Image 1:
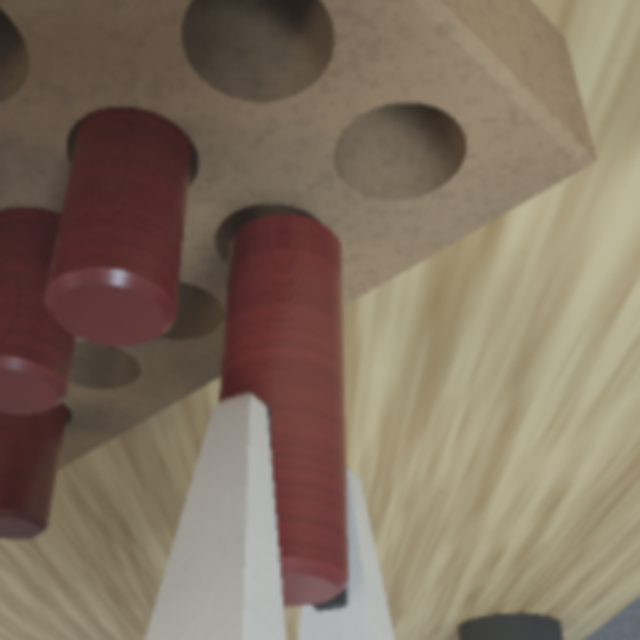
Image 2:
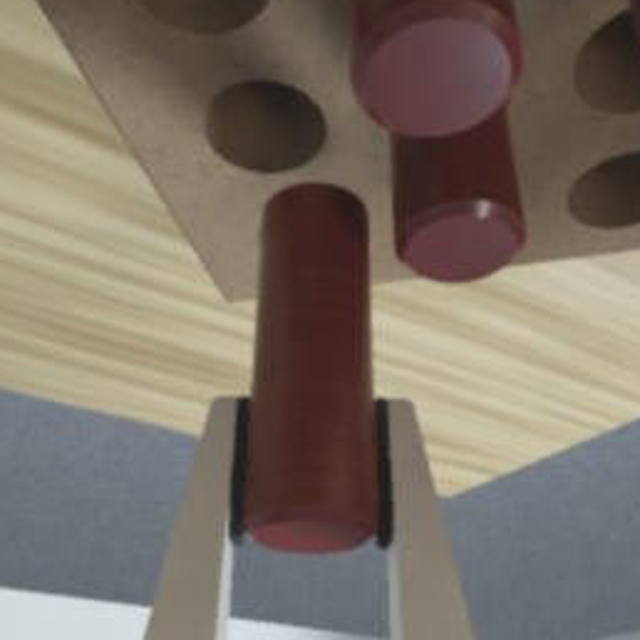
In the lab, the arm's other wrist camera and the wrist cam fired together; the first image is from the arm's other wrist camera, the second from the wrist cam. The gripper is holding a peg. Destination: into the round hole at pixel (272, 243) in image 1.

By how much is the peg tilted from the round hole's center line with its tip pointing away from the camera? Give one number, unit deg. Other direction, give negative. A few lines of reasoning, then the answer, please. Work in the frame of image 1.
If it were straight, the peg would be seen about 50° from end-on
It's seen about 50° from end-on
Its tail end leans 50 - 50 = 0°
Answer: 0
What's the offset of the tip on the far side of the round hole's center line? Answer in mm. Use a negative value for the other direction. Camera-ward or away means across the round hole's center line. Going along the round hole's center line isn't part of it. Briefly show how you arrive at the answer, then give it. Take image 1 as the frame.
Image 1: tip at (285, 246), round hole at (272, 243)
Image 2: tip at (315, 212), round hole at (265, 130)
Let g be the gap along the axis, d the offset away from image 1's camera, and s the offset to the right in image 1
s ≈ 2.1 mm
In image 1 it looks 0.4 mm out along the axis: 0.77 g + 0.64 d - 0.01 s = 0.4
In image 2 it looks 11.3 mm out along the axis: 0.69 g - 0.33 d + 0.64 s = 11.3
Solving: g = 9.4 mm, d = -10.6 mm
Answer: -10.6
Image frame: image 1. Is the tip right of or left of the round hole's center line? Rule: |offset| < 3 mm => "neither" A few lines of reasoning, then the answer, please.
Tip at (285, 246), round hole at (272, 243)
Gap along the axis ≈ 9.3 mm
Pushed straight in, it lands at (286, 197)
Its miss has a component of 13.5 px right
Scale that way ≈ 6.47 px/mm
Offset = 13.5 / 6.47 = 2.1 mm
Answer: neither
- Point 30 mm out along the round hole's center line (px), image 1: (268, 408)
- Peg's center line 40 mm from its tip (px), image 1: (279, 510)
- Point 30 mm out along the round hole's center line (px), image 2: (253, 297)
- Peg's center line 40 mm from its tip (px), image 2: (311, 461)
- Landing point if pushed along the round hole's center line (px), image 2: (316, 166)
